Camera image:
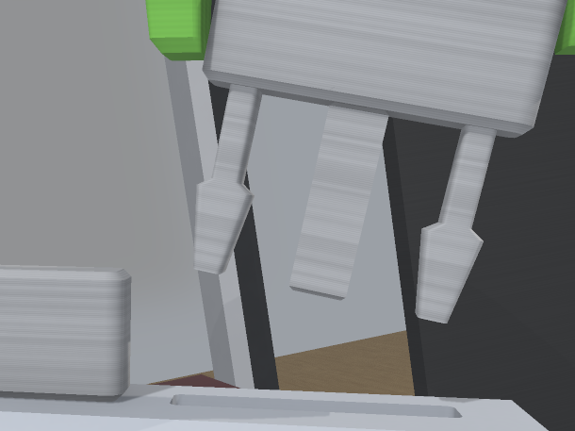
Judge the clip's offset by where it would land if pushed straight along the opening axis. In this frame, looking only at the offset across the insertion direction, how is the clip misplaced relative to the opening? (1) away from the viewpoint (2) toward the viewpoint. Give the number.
1
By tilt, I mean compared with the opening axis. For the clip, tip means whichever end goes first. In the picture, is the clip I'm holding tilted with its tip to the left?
Yes
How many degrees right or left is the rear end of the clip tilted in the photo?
10° right.
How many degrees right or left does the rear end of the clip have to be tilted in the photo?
10° left.
